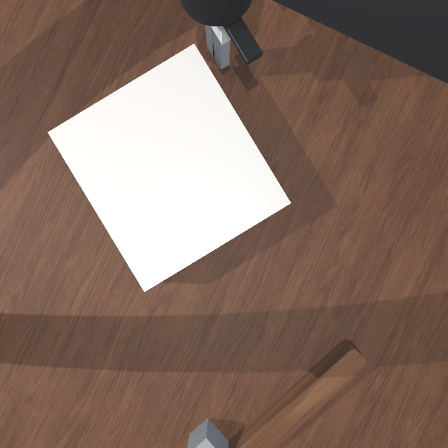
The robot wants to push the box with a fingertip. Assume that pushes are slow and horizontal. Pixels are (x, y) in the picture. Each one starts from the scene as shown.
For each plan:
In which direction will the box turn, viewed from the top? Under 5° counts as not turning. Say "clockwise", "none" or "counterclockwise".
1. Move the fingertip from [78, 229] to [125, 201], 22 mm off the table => none
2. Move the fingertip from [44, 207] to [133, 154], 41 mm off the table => clockwise
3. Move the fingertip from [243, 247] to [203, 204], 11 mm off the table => none
